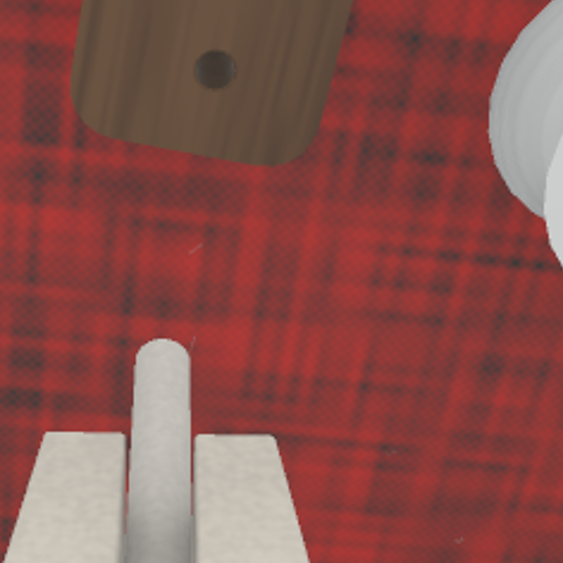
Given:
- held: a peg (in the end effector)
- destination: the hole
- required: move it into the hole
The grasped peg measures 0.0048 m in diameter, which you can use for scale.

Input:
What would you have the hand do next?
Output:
Tilt the peg's tail end 2° toward the viewer, pivoting on its leading end. Shift the peg 0.7 cm to the right and 0.2 cm away from the viewer. Then push it straight in.
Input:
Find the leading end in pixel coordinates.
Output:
(162, 362)
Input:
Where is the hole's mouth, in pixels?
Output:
(215, 71)
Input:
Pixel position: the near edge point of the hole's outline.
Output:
(214, 51)
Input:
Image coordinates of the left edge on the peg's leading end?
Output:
(135, 363)
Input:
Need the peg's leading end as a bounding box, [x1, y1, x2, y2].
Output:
[135, 339, 189, 384]
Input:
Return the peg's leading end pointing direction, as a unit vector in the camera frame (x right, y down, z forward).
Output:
[0.00, -0.56, 0.83]
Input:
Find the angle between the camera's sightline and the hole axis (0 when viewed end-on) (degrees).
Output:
18°
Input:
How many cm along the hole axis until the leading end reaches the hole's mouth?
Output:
8.7 cm
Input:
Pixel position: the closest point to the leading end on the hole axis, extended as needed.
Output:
(241, 374)
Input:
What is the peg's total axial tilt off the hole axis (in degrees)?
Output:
2°
